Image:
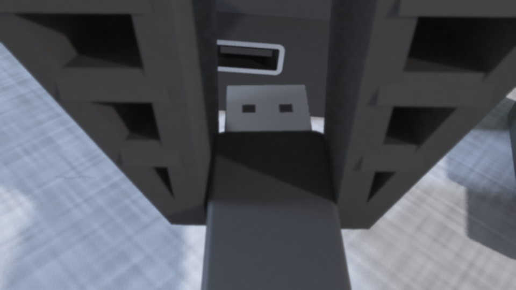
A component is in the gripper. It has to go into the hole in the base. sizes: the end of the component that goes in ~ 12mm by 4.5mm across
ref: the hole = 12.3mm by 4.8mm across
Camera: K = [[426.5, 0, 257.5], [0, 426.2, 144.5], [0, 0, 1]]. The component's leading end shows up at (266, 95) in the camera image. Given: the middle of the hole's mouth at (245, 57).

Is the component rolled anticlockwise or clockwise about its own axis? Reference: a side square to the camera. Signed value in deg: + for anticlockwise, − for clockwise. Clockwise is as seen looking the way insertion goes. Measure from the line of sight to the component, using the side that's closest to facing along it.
-3
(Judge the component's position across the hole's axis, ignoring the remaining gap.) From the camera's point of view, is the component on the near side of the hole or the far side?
The near side.
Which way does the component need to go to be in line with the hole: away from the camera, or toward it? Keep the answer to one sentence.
It needs to go away from the camera.
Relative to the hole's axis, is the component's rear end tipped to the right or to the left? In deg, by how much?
1° right
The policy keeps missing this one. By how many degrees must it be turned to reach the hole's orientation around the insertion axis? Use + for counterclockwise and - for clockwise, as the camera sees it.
-5°
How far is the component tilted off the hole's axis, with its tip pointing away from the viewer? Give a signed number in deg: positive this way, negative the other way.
-2
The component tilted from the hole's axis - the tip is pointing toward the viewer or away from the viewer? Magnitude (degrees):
2° toward
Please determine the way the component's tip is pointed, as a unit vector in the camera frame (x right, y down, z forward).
[-0.01, -0.71, 0.71]
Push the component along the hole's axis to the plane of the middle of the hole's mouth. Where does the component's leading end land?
(265, 45)
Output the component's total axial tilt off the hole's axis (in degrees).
3
